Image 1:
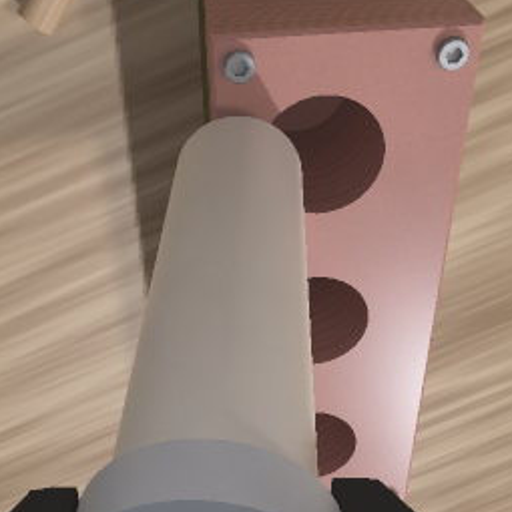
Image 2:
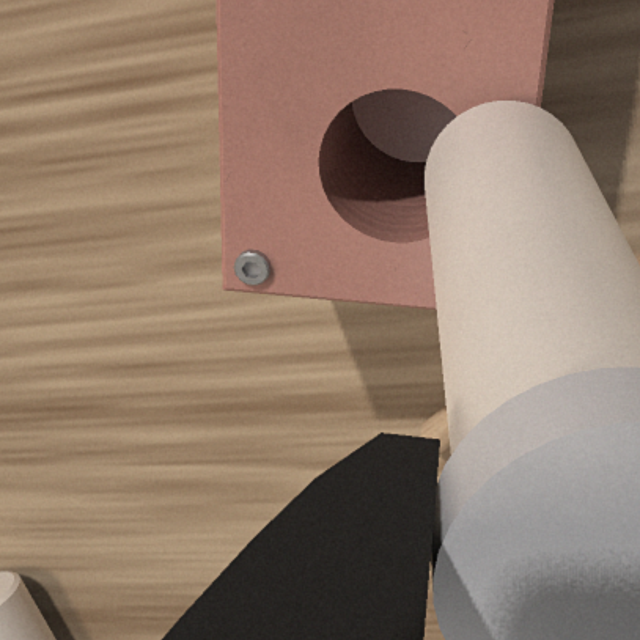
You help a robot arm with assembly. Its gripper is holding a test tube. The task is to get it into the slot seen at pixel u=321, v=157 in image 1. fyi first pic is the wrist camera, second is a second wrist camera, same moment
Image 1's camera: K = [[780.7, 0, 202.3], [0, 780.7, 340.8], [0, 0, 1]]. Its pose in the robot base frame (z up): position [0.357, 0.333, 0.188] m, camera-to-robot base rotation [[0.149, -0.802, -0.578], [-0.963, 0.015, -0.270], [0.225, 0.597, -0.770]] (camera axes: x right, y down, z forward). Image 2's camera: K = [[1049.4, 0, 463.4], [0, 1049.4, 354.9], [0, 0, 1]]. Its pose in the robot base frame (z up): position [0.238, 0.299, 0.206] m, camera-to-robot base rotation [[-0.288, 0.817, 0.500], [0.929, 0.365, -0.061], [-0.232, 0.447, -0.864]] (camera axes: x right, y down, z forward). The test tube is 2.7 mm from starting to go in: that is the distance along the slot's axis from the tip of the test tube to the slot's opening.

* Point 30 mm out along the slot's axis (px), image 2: [379, 240]
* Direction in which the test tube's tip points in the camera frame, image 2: [-0.07, -0.48, 0.87]
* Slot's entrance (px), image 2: [398, 168]
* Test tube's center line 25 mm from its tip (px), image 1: [233, 240]
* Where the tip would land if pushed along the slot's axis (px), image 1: [238, 167]
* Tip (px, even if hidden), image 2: [502, 177]

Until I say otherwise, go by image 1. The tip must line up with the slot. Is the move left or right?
Right

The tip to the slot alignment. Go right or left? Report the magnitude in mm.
16 mm right
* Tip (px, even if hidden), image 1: [238, 173]
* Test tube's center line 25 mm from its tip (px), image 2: [521, 238]
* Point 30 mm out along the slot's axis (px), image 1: [346, 234]
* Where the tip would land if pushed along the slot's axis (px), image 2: [502, 171]

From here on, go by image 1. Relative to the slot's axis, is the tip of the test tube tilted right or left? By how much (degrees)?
5° right
